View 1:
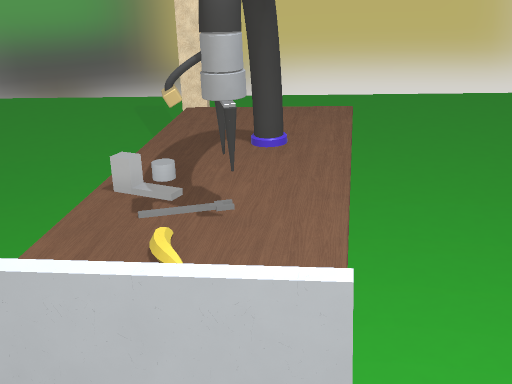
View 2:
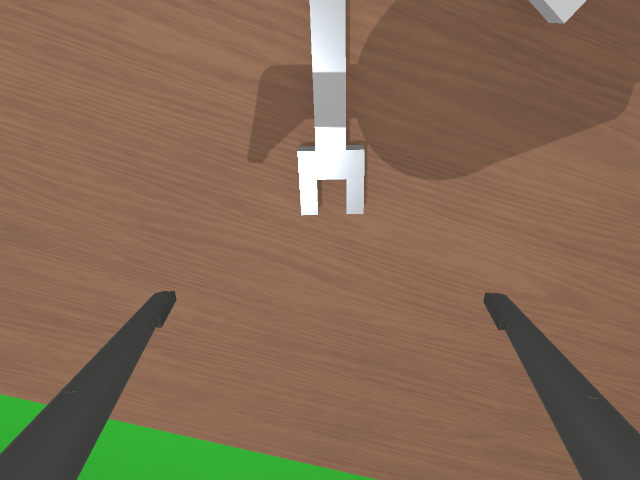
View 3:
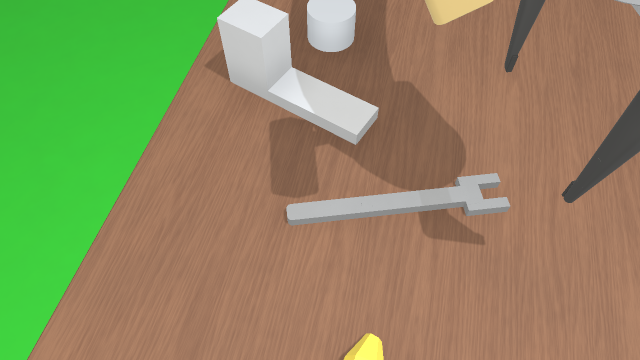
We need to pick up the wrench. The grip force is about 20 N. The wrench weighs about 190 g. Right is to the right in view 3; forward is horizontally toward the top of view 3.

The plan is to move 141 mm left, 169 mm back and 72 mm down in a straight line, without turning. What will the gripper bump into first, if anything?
The banana
